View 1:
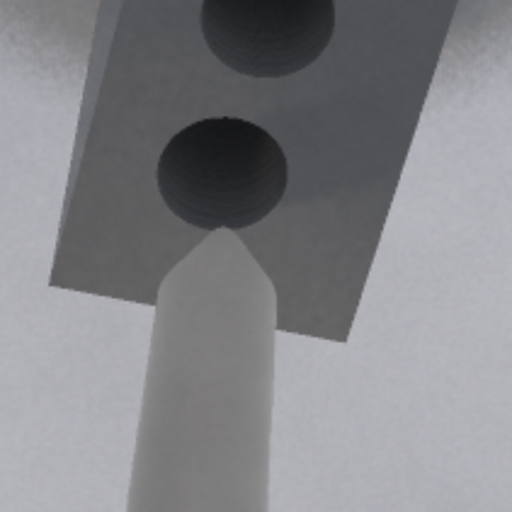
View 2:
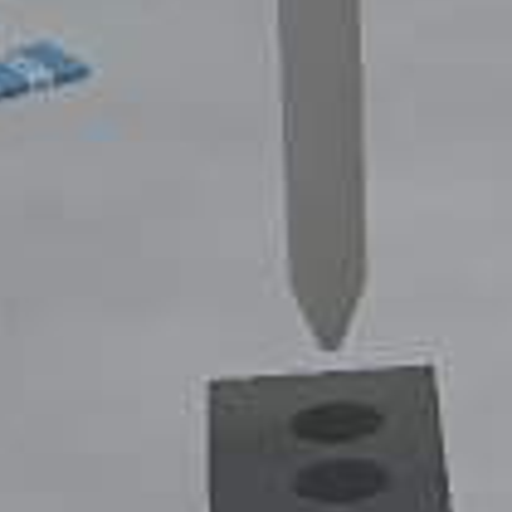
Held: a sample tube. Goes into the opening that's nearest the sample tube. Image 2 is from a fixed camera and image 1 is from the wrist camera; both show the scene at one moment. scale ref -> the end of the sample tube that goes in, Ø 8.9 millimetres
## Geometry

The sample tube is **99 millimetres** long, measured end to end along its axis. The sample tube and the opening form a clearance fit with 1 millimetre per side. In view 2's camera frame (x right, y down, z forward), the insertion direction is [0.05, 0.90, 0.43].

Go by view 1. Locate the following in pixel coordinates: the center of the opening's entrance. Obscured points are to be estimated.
(222, 174)
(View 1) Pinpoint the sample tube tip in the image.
(223, 239)
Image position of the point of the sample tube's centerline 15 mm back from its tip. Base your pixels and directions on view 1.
(211, 365)
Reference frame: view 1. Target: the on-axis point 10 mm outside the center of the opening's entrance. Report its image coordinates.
(221, 242)
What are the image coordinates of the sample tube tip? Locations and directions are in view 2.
(330, 347)
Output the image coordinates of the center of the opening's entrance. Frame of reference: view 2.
(337, 422)
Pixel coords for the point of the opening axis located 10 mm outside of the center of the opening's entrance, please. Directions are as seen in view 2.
(331, 341)
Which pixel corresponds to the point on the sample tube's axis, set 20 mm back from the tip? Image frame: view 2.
(324, 177)
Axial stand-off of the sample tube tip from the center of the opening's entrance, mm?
9.1 mm
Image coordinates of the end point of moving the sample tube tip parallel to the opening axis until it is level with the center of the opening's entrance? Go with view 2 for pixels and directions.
(335, 421)
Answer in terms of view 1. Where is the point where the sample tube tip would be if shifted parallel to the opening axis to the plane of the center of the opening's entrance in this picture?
(224, 177)
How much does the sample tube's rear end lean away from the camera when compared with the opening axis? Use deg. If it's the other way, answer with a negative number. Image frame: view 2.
+2.5
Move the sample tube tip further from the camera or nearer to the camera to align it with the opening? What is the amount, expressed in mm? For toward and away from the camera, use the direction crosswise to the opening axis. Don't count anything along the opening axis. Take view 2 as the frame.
0.2 mm nearer
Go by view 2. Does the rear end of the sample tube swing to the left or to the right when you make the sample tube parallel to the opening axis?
left
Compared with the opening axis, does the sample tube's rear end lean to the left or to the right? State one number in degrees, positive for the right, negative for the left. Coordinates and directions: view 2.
+2.1
